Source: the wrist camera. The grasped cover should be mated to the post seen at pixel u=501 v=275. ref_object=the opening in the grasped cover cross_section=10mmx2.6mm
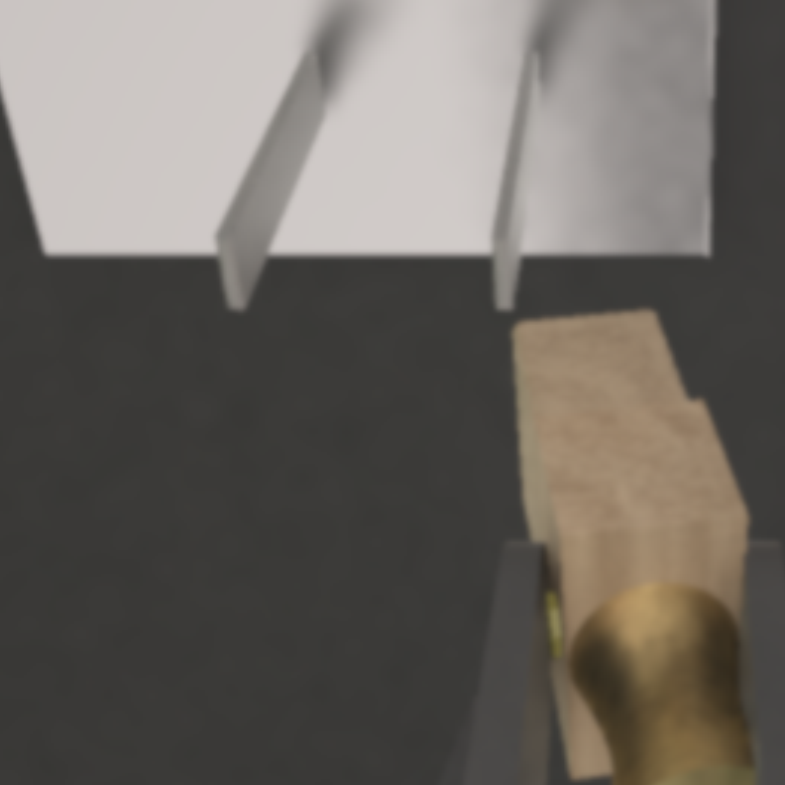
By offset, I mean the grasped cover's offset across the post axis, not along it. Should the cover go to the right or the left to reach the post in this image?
The left

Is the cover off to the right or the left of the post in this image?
The right

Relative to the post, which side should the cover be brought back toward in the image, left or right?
Left

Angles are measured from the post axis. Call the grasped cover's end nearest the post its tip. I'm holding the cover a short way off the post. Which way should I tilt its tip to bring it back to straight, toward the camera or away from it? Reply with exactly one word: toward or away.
toward

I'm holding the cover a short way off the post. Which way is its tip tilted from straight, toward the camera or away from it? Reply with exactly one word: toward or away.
away

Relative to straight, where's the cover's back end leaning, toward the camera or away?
It's leaning toward the camera.

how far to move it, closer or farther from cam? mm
farther, 3.9 mm

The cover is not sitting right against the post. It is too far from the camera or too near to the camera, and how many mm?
Too near to the camera, by 3.9 mm.

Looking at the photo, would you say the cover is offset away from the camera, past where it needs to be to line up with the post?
No

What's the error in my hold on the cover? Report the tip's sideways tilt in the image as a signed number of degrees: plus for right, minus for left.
-10°

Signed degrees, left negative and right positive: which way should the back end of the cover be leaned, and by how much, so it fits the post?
-10°

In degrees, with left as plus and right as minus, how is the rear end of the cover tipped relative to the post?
-10°
